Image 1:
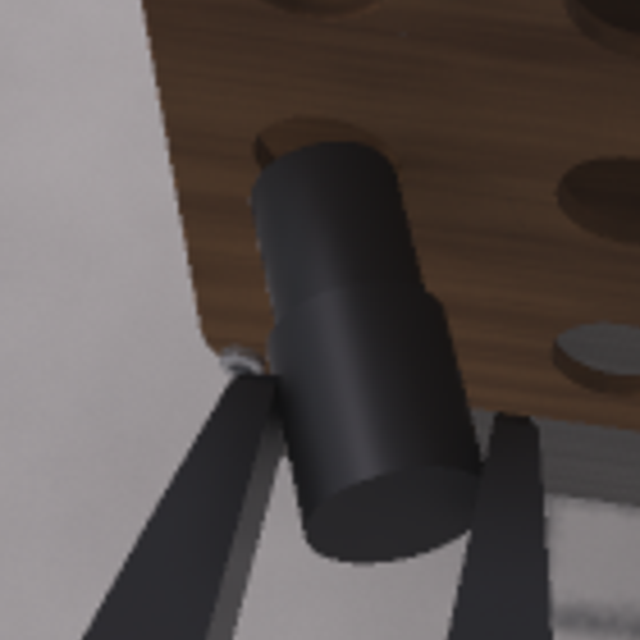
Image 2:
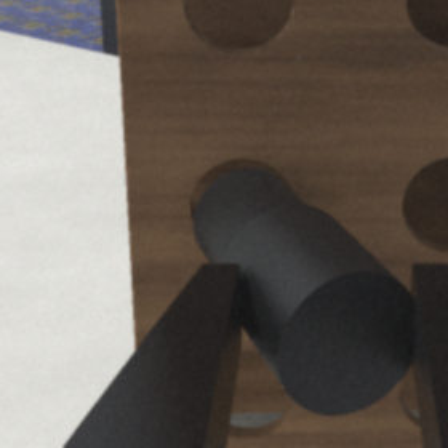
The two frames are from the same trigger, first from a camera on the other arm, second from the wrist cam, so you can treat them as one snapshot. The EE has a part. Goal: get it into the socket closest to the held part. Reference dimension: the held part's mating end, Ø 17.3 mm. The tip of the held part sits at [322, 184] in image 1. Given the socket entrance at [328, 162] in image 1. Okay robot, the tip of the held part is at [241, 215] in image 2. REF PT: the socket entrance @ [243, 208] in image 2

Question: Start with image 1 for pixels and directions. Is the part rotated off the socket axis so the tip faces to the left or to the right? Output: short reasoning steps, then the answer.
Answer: Tip at [322, 184]
30 mm back along its center line: [372, 402]
If it were straight, that would be at [269, 406]
The difference has a component of 99.6 px to the right
At about 9.12 px/mm, that's 99.6 / 9.12 = 10.9 mm
Its tail end leans asin(10.9 / 30) = 21° that way, so its tip points to the left
So: Left

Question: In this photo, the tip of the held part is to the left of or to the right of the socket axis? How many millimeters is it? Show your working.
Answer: Tip at [322, 184], socket at [328, 162]
Gap along the axis ≈ 3.2 mm
Pushed straight in, it lands at [327, 161]
Its miss has a component of 0.8 px to the left
Scale that way ≈ 8.55 px/mm
Offset = 0.8 / 8.55 = 0.1 mm
So: Left, 0.1 mm

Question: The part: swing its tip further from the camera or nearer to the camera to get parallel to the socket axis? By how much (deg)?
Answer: Nearer, 4 degrees
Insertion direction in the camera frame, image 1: [0.16, -0.81, 0.56]
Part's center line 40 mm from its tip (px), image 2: [338, 328]
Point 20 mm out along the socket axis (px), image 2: [236, 261]
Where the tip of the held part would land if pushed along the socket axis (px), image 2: [242, 207]
